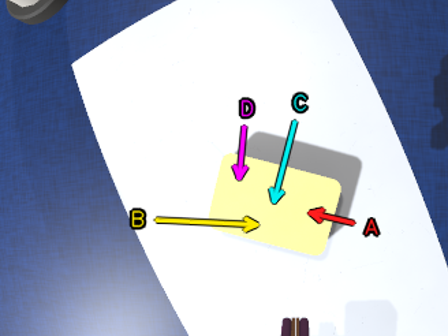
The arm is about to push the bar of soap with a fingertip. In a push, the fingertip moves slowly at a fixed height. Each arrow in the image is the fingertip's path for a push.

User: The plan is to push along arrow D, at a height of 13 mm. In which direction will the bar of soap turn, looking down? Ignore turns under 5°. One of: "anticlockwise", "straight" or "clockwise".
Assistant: anticlockwise
